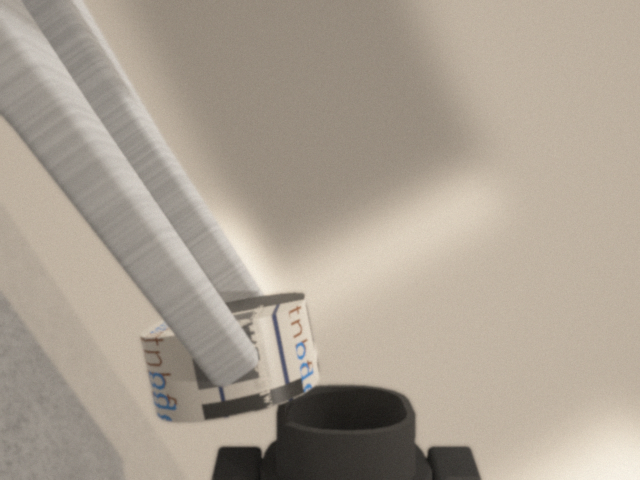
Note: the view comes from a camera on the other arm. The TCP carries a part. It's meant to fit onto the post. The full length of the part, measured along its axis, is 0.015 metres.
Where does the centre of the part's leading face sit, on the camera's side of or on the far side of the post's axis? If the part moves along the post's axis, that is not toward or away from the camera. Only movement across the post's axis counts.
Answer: Far side
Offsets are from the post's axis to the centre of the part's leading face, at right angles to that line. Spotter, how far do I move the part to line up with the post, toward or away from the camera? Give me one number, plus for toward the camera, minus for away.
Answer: +2.1 mm
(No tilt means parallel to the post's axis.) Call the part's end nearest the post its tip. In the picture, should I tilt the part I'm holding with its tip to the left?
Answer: Yes
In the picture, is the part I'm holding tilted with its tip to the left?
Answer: No
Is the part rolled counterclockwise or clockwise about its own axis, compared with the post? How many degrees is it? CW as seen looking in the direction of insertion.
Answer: 0.0 deg
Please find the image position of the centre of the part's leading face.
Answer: (242, 388)
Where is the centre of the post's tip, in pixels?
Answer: (344, 406)
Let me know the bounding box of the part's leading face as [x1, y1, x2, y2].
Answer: [156, 361, 319, 423]
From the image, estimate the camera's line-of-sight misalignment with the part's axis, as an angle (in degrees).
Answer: 76.8
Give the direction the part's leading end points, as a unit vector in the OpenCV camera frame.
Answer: [0.19, 0.98, 0.04]
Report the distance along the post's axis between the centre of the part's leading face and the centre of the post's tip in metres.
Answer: 0.0029 m
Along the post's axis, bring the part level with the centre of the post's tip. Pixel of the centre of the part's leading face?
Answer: (242, 404)
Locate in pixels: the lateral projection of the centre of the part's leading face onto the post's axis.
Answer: (344, 390)
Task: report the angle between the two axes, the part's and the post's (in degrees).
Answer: 11.0
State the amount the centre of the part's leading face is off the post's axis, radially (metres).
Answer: 0.0193
